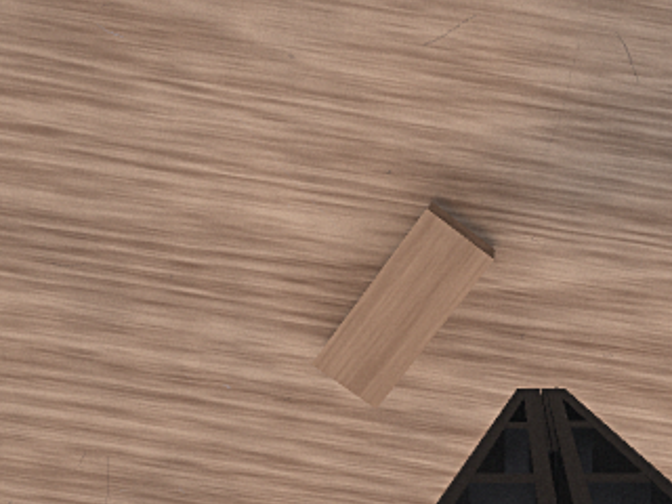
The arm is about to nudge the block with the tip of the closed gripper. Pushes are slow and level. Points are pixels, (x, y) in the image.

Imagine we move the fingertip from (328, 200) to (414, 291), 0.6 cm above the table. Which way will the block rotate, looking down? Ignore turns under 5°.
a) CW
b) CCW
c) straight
a
